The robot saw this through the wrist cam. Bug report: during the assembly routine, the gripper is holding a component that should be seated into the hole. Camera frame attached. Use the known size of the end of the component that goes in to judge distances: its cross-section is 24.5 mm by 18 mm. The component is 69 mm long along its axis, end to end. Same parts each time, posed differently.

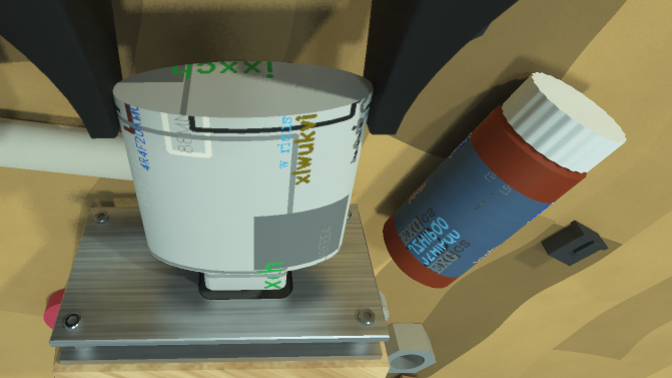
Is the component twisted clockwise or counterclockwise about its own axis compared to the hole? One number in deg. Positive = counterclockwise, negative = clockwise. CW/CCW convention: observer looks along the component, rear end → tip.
0
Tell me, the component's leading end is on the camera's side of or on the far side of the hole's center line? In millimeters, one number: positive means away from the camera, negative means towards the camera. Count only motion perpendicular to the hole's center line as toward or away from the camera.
0.0
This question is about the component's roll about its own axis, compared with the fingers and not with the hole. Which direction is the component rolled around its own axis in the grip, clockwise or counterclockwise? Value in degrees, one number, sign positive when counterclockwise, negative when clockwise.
0
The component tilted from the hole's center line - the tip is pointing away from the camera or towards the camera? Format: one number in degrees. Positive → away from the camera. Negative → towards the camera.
0
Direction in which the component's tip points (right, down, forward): [0.00, 0.77, 0.64]

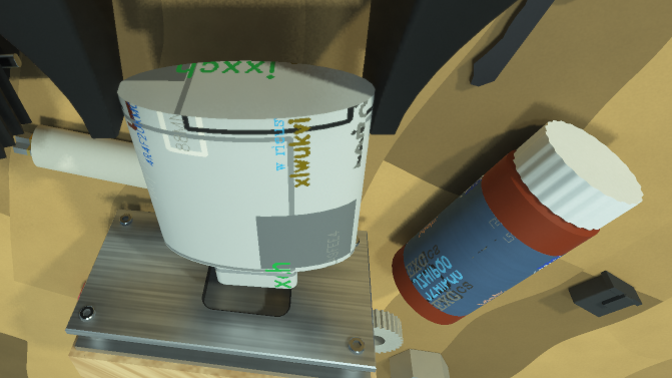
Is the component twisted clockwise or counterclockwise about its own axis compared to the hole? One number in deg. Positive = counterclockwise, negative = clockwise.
+1
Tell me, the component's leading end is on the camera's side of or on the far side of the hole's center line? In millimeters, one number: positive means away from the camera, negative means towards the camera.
-0.7
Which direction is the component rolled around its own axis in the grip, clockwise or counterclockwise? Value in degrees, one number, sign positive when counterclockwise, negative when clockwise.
-8
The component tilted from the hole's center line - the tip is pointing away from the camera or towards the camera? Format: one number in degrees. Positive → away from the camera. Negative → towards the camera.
0
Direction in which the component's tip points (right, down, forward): [0.07, 0.76, 0.65]

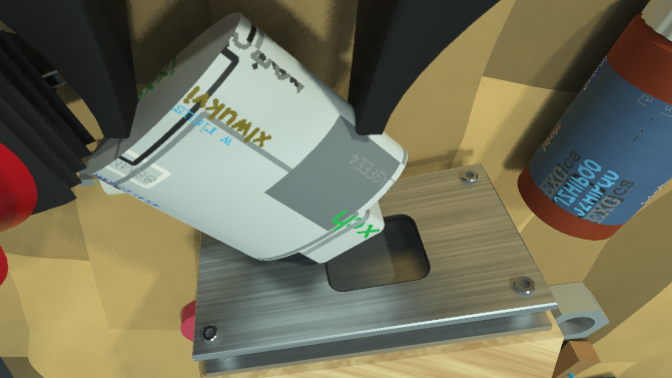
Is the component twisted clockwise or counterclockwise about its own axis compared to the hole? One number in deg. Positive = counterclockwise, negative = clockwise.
0
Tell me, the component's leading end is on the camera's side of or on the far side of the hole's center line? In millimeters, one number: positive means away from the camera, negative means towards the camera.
+5.1
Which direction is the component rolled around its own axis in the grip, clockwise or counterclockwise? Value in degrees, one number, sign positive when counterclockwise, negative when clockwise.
+1
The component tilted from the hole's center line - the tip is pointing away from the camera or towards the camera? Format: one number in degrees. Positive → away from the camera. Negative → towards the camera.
+2
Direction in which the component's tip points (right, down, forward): [0.73, 0.50, 0.47]

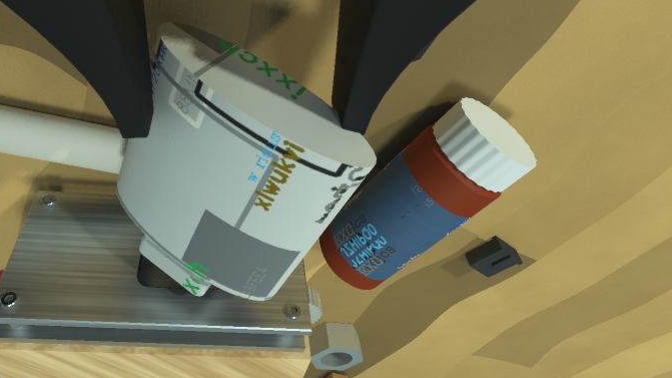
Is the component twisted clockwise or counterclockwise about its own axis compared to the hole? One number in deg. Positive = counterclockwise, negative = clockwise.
-31
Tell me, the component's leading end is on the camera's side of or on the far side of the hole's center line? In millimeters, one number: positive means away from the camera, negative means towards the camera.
-4.5
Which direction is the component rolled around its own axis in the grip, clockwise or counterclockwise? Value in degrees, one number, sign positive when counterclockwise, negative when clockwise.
-31
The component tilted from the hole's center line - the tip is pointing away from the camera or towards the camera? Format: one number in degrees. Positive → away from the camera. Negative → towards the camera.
+2
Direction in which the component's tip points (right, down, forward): [-0.34, 0.71, 0.61]

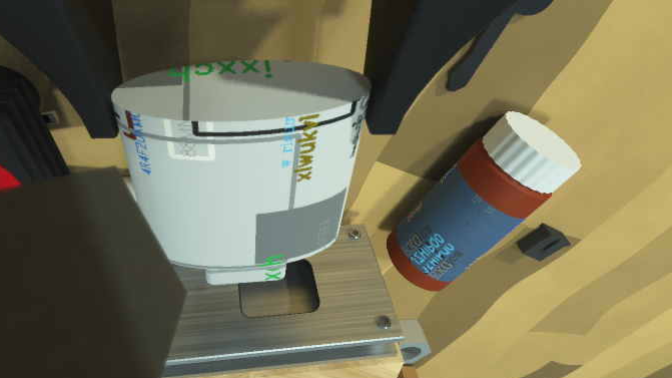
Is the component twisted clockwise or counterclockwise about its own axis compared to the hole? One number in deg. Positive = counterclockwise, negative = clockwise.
-1
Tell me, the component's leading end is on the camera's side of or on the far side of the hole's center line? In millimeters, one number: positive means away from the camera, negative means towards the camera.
-7.8
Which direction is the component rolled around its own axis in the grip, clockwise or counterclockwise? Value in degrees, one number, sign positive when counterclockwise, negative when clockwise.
+4
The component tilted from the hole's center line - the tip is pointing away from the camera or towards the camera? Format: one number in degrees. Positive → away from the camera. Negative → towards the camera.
+3
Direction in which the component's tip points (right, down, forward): [0.00, 0.74, 0.67]

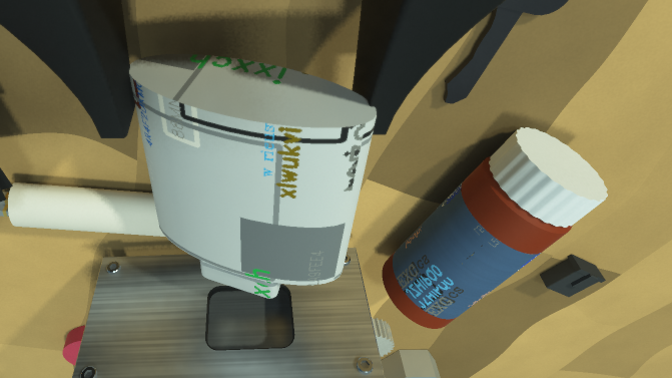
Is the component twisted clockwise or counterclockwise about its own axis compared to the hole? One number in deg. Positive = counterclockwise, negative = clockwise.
-20
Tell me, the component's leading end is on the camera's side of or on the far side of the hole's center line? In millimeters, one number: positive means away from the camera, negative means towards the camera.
+5.7
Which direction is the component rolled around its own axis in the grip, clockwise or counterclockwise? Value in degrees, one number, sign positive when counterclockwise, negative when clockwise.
-20
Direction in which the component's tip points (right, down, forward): [0.00, 0.77, 0.64]

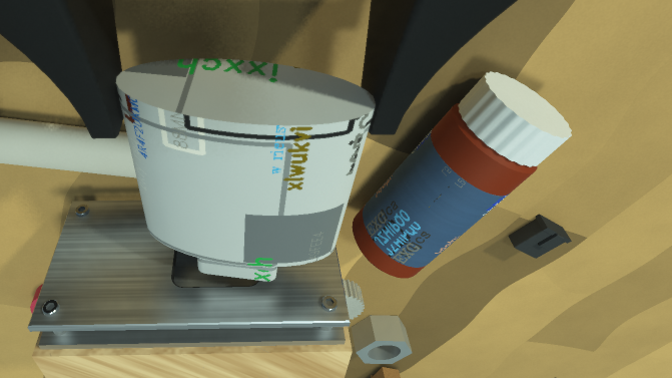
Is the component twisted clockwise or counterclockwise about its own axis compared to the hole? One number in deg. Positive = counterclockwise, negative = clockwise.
-8
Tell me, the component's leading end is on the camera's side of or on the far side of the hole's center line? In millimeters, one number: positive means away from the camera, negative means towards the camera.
-2.6
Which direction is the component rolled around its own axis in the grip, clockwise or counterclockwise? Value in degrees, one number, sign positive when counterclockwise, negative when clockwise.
-8
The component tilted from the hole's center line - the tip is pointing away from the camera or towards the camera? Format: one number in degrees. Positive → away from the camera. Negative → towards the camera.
+4
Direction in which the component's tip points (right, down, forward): [-0.02, 0.72, 0.69]
